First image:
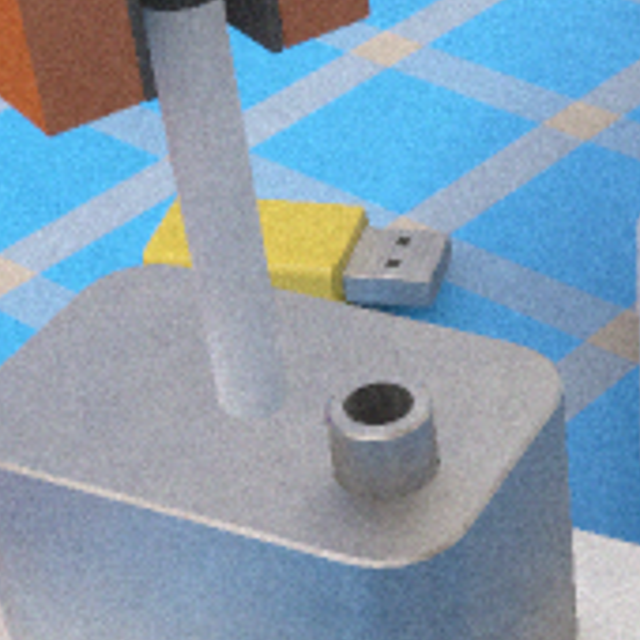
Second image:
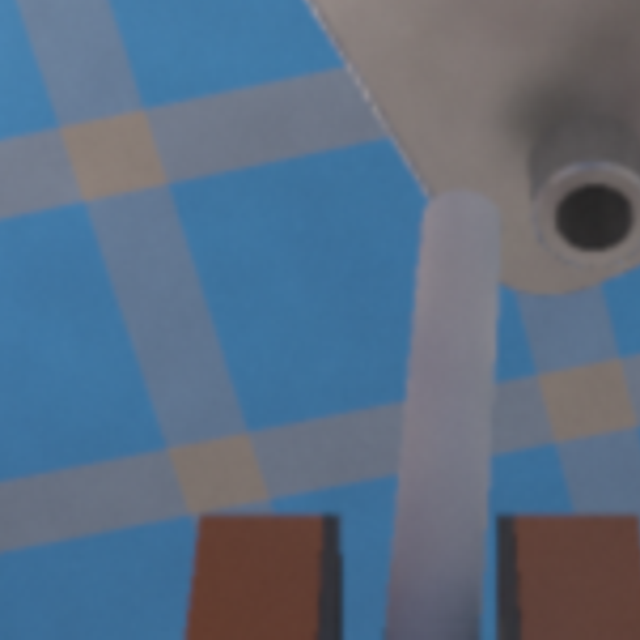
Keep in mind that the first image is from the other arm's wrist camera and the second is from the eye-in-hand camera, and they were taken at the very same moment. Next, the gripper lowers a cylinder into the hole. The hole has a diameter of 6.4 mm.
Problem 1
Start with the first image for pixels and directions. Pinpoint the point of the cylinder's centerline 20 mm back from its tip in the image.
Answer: (222, 226)
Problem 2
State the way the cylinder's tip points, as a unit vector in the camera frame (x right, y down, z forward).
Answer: [0.00, 0.70, 0.72]
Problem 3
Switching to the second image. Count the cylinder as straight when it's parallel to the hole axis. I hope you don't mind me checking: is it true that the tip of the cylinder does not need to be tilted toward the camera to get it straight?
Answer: Yes
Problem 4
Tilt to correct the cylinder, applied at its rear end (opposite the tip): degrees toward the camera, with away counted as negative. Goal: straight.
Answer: 7°
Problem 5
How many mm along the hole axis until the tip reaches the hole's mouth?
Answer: 4.1 mm
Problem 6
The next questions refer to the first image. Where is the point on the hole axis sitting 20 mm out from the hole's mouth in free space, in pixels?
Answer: (354, 217)
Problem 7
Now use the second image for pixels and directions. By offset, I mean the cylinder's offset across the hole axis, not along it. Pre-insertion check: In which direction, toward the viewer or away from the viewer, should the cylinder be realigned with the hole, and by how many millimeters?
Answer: Away from the viewer, 3.9 mm
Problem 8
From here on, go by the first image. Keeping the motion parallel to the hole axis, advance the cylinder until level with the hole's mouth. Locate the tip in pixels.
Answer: (261, 435)
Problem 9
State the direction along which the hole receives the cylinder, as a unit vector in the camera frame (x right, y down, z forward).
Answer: [0.03, 0.79, 0.61]
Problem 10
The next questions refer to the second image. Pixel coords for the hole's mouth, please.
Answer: (594, 218)
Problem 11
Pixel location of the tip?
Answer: (462, 216)
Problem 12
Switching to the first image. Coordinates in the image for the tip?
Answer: (254, 399)
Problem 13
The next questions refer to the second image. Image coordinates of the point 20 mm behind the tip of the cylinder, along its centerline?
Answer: (448, 412)
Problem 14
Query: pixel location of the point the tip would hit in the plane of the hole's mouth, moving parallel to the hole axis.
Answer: (461, 185)
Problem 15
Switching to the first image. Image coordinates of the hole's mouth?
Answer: (378, 403)
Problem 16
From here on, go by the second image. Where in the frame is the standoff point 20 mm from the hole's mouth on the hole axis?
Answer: (614, 382)
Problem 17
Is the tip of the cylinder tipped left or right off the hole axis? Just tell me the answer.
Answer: right
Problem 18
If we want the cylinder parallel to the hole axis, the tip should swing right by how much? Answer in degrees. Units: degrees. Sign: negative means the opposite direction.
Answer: -4
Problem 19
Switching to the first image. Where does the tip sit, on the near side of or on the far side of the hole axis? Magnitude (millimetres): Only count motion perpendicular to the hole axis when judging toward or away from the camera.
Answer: 2.2 mm to the near side
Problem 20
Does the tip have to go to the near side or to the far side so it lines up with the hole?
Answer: far side
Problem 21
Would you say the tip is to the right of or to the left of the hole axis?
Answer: left
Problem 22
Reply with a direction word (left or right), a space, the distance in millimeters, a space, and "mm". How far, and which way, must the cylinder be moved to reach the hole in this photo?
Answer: right 10.7 mm
